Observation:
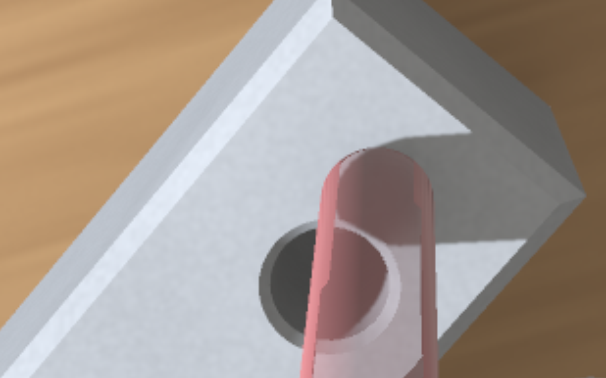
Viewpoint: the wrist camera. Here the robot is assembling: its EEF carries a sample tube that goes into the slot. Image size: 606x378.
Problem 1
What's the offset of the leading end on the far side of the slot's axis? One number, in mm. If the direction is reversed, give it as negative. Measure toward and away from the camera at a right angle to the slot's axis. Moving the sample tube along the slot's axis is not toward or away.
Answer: -7.3
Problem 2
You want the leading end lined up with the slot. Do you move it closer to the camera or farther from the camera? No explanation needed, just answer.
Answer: farther
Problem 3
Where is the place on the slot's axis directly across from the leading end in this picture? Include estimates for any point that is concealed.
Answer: [329, 289]
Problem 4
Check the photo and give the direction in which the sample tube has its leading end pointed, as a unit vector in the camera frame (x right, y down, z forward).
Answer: [0.02, -0.38, 0.93]
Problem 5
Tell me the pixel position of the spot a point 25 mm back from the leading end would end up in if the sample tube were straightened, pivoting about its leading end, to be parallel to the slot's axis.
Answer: [381, 302]
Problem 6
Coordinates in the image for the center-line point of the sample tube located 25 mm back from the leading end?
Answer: [371, 338]
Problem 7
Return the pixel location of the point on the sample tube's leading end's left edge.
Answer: [327, 195]
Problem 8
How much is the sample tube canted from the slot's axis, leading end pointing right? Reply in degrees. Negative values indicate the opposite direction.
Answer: 1
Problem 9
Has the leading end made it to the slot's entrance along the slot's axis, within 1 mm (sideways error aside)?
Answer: yes
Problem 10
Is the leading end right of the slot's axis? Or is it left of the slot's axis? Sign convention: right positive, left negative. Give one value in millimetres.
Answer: 3.5
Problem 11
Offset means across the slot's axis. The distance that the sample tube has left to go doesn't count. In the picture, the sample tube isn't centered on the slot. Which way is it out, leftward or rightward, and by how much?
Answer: Rightward, 3.5 mm
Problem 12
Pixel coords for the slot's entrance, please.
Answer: [329, 287]
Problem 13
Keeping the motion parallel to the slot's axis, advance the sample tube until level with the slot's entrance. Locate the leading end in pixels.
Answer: [377, 194]
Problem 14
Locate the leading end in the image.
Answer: [377, 196]
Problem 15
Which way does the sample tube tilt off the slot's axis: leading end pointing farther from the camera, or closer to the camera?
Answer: closer
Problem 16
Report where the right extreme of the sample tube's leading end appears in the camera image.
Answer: [428, 196]
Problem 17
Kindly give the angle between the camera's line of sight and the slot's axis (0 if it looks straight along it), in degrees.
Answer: 18°
